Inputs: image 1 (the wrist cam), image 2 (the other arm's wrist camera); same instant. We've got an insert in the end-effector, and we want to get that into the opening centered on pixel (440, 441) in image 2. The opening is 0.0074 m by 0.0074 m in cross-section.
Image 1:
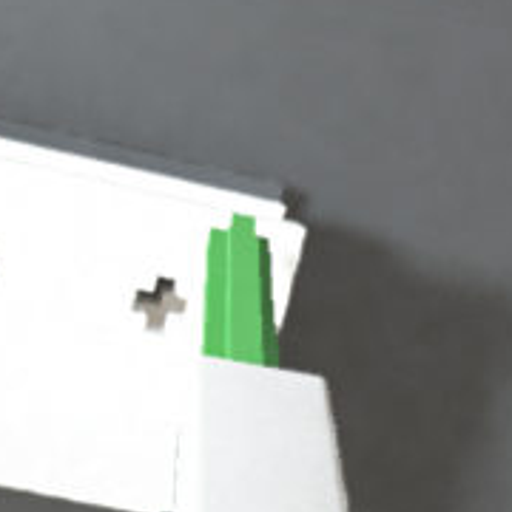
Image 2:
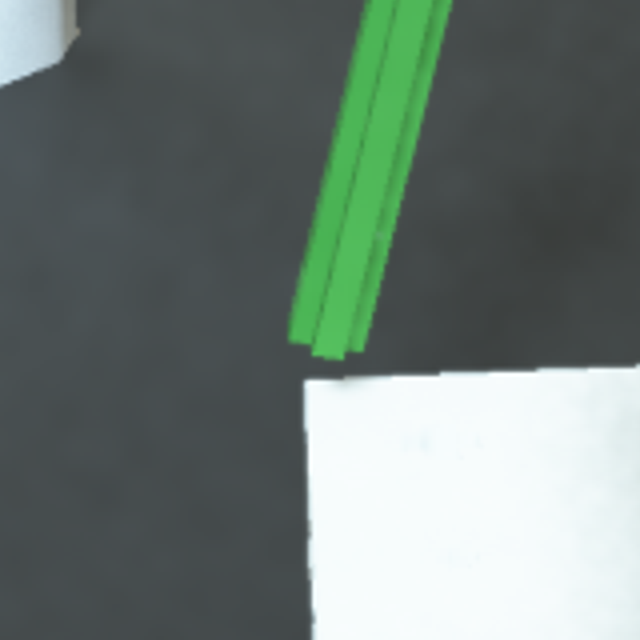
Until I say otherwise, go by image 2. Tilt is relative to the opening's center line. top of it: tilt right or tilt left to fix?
left
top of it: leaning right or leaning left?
right
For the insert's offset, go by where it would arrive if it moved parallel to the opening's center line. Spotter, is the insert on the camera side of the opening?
No
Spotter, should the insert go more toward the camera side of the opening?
Yes
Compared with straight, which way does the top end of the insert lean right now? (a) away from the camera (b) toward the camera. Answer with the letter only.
b
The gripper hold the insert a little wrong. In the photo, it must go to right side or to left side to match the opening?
Right side
